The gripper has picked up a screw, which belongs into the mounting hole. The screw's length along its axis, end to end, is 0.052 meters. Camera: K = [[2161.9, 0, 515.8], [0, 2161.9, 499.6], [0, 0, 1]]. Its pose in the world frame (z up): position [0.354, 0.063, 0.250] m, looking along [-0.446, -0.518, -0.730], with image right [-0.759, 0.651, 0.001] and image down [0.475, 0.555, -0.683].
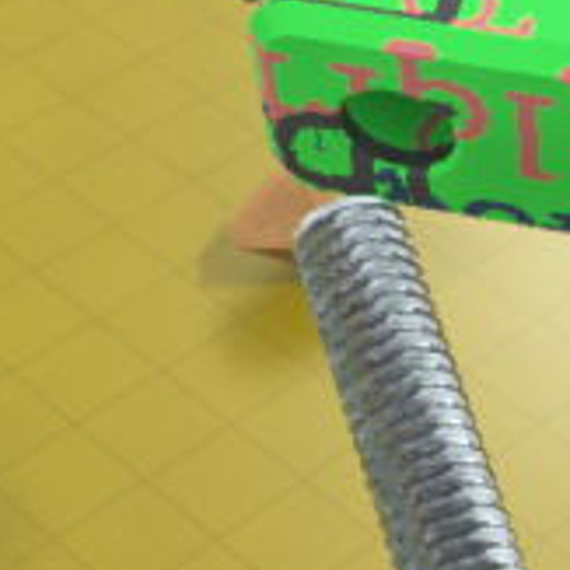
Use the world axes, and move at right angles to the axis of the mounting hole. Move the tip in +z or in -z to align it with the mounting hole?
-z
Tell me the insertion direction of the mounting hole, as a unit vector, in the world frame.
[-0.78, -0.57, 0.24]
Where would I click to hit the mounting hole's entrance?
(395, 135)
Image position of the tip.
(346, 229)
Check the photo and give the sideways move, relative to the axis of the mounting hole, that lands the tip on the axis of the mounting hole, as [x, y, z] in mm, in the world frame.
[-0.7, 0.2, -1.9]
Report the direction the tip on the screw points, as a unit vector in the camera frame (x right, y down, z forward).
[-0.30, -0.84, 0.45]
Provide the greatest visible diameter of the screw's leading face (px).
115 px
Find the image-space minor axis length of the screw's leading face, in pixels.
66 px
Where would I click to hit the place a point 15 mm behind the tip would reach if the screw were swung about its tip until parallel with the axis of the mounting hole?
(286, 417)
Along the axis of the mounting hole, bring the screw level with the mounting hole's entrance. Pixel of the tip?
(384, 115)
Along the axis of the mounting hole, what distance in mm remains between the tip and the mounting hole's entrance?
10.0 mm
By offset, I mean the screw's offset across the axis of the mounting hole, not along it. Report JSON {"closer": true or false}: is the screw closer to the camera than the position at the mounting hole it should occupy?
{"closer": true}
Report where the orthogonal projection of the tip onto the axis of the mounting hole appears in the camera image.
(359, 248)
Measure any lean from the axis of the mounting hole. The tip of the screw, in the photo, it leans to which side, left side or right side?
left
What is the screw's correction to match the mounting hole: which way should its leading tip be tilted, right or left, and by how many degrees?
Right, 29 degrees
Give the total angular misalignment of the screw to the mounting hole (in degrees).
30 degrees
